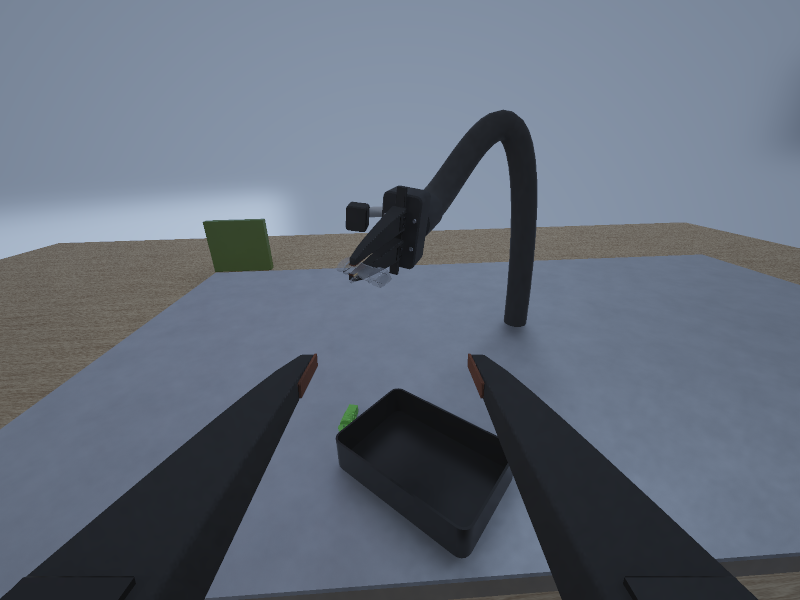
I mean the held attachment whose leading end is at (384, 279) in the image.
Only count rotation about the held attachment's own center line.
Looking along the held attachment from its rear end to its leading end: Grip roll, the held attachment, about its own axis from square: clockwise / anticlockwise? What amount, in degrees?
Clockwise, 24°
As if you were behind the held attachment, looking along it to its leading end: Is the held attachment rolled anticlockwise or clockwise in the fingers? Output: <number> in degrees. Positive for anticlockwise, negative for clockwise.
-24
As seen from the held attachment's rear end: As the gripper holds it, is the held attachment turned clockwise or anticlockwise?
Clockwise
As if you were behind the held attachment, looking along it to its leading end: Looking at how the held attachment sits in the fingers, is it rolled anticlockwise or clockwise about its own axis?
Clockwise
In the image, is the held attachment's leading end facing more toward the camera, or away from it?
Toward
